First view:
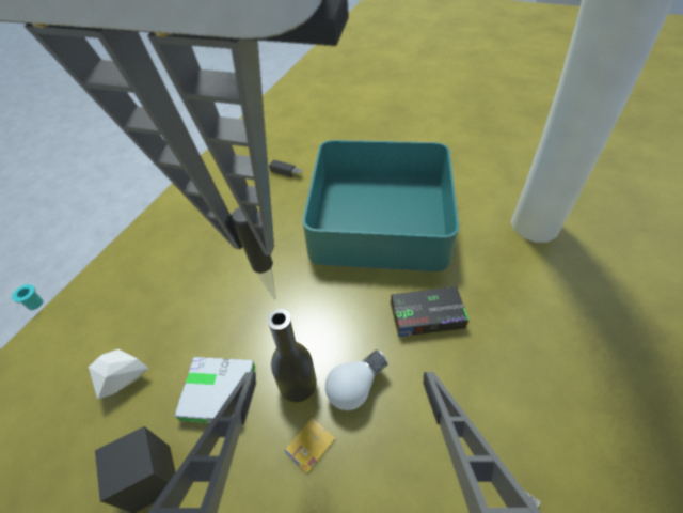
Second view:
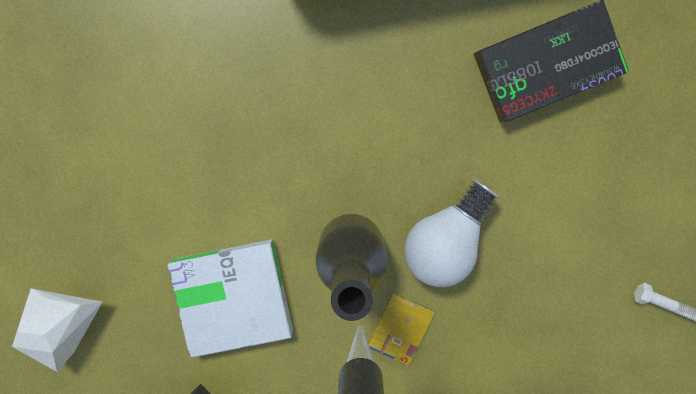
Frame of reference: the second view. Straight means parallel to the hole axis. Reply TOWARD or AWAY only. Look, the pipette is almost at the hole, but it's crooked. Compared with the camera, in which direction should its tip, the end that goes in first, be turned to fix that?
AWAY
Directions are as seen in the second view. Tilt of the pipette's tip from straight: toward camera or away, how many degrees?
Toward, 4°
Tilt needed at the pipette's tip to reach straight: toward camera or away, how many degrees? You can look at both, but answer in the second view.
Away, 4°
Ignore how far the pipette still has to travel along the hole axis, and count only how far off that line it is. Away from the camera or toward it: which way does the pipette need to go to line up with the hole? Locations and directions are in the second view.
toward
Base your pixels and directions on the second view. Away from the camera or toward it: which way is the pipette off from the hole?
away
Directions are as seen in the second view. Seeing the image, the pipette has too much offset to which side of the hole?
The right
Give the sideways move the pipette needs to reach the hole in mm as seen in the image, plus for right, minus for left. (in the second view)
-2.6 mm
